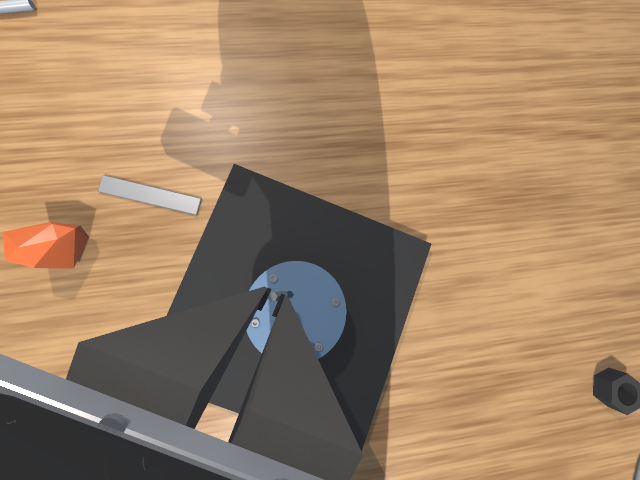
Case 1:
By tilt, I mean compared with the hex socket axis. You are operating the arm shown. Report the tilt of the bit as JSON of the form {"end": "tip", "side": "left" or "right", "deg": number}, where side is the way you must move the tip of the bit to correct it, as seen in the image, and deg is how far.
{"end": "tip", "side": "left", "deg": 9.8}
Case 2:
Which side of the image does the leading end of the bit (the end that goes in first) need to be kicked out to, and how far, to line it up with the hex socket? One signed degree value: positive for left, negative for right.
9.8°
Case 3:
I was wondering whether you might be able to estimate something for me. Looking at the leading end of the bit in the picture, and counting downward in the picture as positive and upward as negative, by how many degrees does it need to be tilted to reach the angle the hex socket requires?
-3.0°
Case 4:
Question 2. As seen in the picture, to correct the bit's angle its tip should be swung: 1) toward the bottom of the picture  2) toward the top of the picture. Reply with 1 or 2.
2
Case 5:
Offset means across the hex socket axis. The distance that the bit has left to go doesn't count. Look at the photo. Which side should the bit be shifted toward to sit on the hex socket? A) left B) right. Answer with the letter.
B
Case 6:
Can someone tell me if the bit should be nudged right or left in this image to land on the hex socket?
It should be nudged right.
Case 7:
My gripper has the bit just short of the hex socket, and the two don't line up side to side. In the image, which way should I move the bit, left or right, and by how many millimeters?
Right, 3.8 mm
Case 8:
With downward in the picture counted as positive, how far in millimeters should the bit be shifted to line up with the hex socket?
+2.0 mm
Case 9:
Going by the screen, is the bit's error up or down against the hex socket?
The error is up on the screen.
